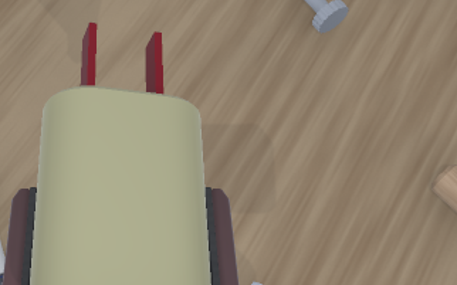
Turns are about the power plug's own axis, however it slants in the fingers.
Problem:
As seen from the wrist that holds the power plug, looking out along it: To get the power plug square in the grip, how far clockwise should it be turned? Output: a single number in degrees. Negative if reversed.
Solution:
-14.2
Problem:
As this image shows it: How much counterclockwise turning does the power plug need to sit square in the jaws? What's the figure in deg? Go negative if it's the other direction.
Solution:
14.2
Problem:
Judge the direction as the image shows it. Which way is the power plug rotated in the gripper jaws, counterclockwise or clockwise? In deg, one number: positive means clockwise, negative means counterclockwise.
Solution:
14.2
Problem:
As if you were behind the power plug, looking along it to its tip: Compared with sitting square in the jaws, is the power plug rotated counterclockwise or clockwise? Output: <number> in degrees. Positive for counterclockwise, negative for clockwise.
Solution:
-14.2
